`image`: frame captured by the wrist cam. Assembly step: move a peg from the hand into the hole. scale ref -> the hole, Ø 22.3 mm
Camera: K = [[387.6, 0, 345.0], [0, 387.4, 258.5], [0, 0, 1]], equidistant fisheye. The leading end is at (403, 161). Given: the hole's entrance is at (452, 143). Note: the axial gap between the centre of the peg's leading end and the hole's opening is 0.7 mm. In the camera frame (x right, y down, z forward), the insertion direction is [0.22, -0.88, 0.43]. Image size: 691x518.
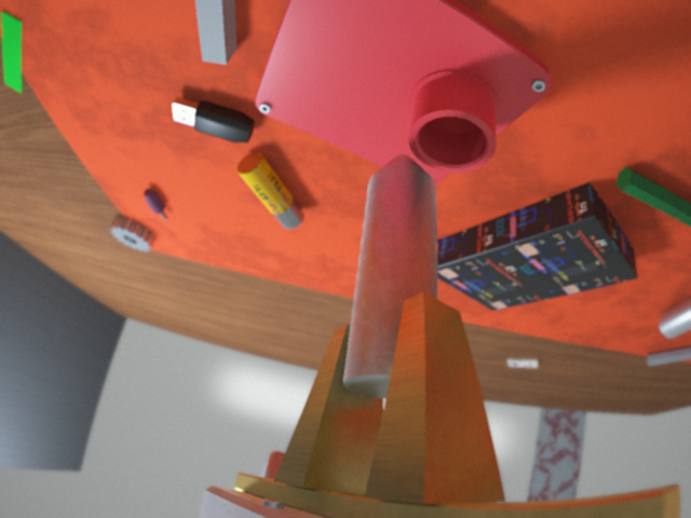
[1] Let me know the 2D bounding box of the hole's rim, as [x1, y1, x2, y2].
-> [417, 118, 486, 166]

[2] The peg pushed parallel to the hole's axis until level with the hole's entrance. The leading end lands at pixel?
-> (403, 160)

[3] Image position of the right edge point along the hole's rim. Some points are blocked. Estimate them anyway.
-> (485, 149)

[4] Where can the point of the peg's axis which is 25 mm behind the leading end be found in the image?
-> (400, 217)

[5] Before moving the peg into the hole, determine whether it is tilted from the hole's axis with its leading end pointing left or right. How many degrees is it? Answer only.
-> 6 deg left

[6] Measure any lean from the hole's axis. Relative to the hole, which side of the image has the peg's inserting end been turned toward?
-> Left

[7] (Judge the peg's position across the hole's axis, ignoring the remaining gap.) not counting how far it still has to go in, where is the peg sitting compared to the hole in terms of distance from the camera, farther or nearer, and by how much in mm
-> farther, 11.6 mm

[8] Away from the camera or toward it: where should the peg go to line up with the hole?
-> Toward it

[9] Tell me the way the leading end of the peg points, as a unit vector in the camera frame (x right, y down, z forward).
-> [0.12, -0.83, 0.54]

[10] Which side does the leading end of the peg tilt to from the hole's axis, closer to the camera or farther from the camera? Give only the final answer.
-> farther

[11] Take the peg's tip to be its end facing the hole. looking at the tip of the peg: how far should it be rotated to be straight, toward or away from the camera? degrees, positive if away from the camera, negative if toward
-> -7°

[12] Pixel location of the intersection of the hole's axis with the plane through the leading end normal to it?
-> (451, 145)

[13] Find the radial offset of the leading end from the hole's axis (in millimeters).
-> 19.2
